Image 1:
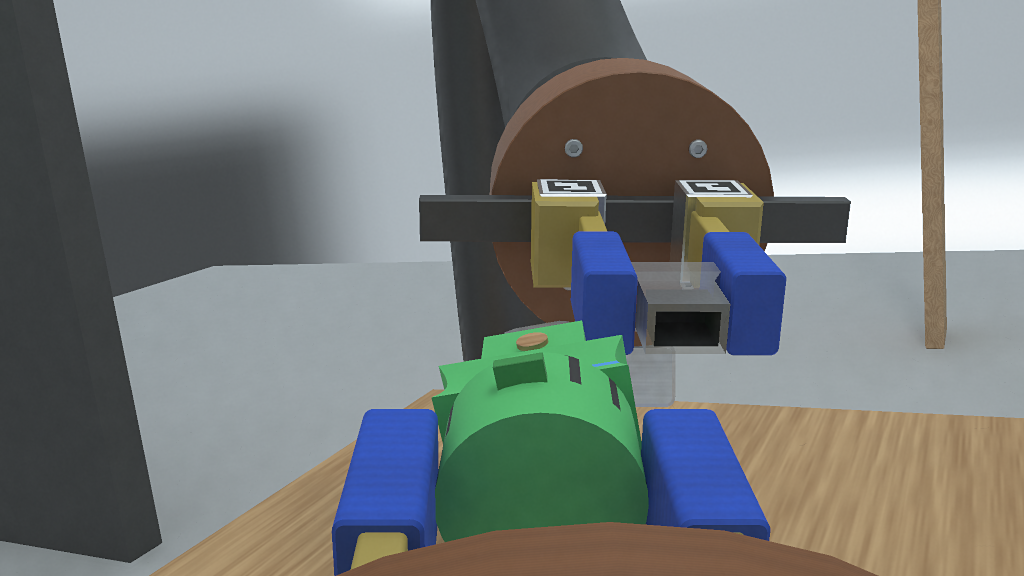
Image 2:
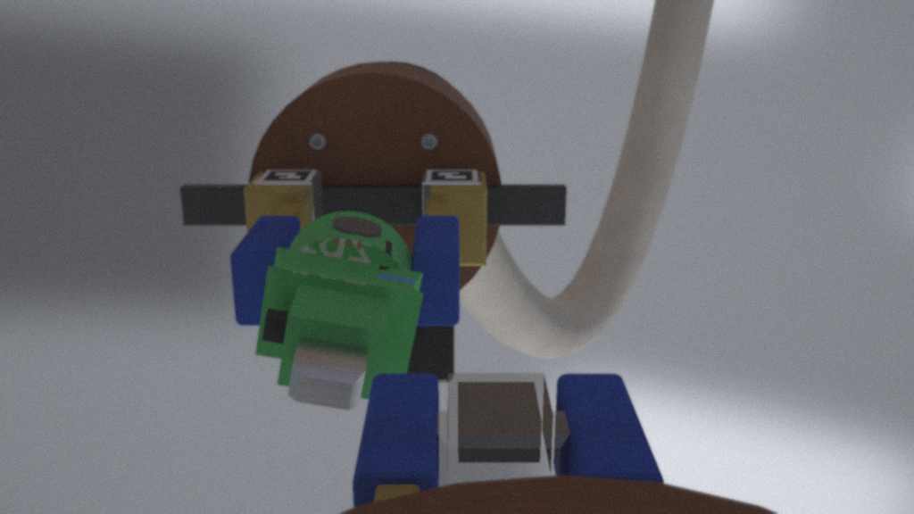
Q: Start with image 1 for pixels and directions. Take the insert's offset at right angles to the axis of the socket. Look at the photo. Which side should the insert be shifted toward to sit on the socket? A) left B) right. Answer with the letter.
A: B
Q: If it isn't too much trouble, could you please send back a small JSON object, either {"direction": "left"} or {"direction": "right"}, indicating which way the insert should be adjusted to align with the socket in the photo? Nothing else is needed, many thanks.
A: {"direction": "right"}
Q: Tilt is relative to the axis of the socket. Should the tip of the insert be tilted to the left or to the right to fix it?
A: The tip should be tilted to the left.
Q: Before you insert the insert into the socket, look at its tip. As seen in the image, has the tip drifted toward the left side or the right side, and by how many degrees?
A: The right side, 3 degrees
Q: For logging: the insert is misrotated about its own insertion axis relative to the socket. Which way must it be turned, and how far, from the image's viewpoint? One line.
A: clockwise 12 degrees
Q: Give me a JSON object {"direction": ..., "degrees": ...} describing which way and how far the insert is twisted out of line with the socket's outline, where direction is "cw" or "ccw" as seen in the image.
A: {"direction": "ccw", "degrees": 12}
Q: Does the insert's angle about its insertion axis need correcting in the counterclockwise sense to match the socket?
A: No.
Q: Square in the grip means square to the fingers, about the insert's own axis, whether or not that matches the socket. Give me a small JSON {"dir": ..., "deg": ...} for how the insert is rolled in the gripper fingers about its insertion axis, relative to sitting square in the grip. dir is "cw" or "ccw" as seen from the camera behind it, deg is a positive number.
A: {"dir": "ccw", "deg": 12}
